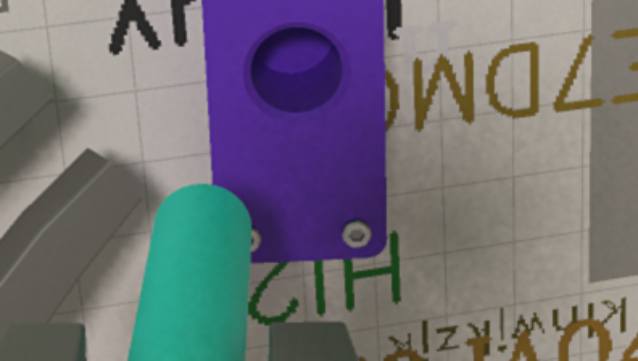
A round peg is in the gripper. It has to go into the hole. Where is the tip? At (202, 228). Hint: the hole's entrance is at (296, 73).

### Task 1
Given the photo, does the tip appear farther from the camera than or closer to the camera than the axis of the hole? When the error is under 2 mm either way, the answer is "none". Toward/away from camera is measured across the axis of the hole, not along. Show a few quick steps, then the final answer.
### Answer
Tip at (202, 228), hole at (296, 73)
Gap along the axis ≈ 33.7 mm
Pushed straight in, it lands at (205, 133)
Its miss has a component of 55.7 px farther from the camera
Scale that way ≈ 5.37 px/mm
Offset = 55.7 / 5.37 = 10.4 mm
Final answer: Farther
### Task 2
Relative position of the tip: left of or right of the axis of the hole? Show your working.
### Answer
Tip at (202, 228), hole at (296, 73)
Gap along the axis ≈ 33.7 mm
Pushed straight in, it lands at (205, 133)
Its miss has a component of 93.9 px left
Scale that way ≈ 5.81 px/mm
Offset = 93.9 / 5.81 = 16.2 mm
Final answer: Left
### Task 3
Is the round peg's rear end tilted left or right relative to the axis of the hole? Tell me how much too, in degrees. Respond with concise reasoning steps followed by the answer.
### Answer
Tip at (202, 228)
30 mm back along its center line: (188, 343)
If it were straight, that would be at (199, 343)
The difference has a component of 10.0 px left
At about 7.88 px/mm, that's 10.0 / 7.88 = 1.3 mm
Its rear end leans asin(1.3 / 30) = 2° that way, so its tip points right
Final answer: Left, 2°
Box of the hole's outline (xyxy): [250, 29, 342, 115]
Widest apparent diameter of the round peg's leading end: 98 px
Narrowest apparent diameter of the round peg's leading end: 87 px
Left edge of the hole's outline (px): (250, 75)
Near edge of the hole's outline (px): (295, 29)
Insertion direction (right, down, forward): [-0.01, -0.30, 0.95]
